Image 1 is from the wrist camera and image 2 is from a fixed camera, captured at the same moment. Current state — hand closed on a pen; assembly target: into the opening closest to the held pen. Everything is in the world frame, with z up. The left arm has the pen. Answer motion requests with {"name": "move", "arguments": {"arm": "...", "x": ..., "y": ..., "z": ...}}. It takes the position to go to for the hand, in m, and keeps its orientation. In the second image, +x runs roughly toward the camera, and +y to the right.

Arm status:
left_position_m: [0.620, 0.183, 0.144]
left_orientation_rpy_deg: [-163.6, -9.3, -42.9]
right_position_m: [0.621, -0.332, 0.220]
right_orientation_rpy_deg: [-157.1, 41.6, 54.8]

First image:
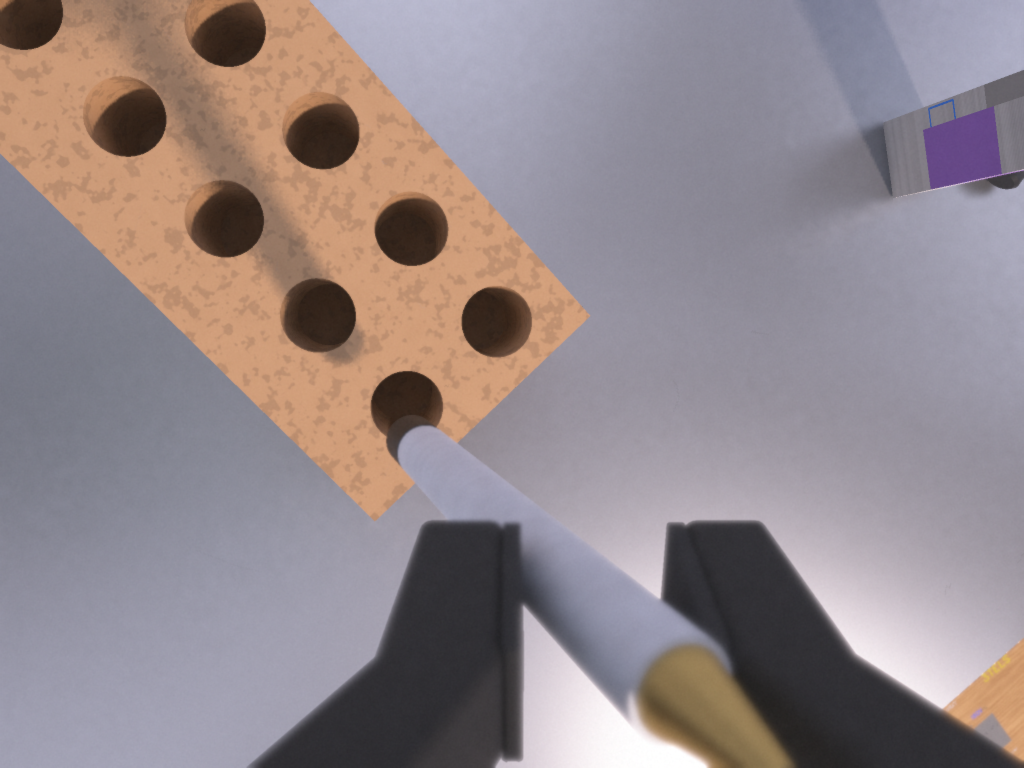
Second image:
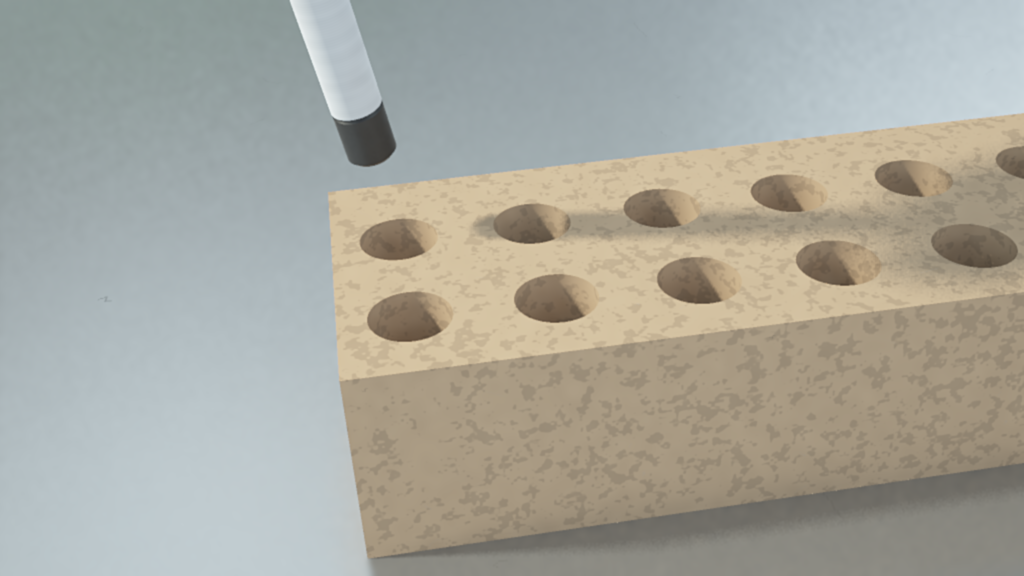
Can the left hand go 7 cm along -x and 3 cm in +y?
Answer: {"name": "move", "arguments": {"arm": "left", "x": 0.550, "y": 0.213, "z": 0.144}}
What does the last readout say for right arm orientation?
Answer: [-157.1, 41.6, 54.8]
